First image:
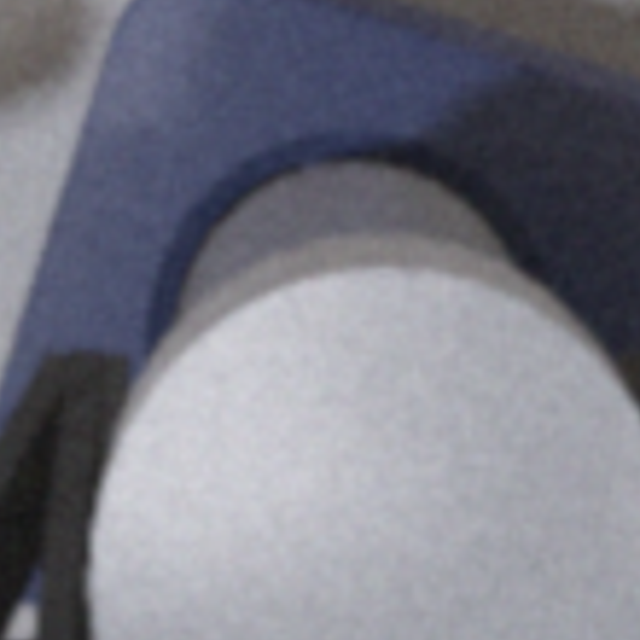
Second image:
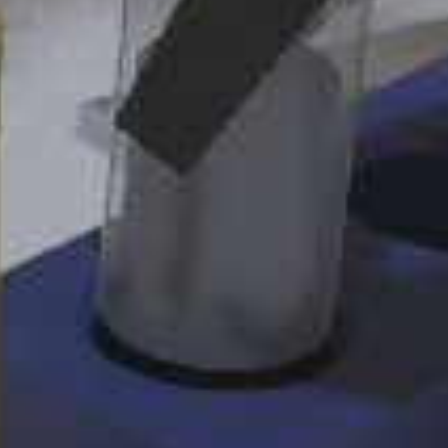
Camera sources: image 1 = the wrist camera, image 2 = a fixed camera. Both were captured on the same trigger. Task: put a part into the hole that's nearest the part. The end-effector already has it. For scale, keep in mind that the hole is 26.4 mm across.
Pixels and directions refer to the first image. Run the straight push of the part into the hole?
Yes. It's lined up and straight, so slide it straight in.
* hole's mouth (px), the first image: (352,343)
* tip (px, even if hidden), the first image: (352,343)
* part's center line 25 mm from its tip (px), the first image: (366,431)
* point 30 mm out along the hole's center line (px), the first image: (364,452)
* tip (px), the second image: (213,317)
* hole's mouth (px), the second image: (213,319)
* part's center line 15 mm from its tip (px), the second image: (226,197)
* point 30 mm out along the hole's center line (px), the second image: (238,76)
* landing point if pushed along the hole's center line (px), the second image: (213,319)
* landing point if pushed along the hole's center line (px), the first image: (352,342)
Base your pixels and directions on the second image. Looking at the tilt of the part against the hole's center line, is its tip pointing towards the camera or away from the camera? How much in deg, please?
1° towards
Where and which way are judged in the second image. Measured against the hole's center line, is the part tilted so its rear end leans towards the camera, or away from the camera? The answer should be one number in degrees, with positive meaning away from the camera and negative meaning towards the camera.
1
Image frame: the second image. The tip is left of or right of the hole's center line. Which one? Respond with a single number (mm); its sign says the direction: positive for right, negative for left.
0.0
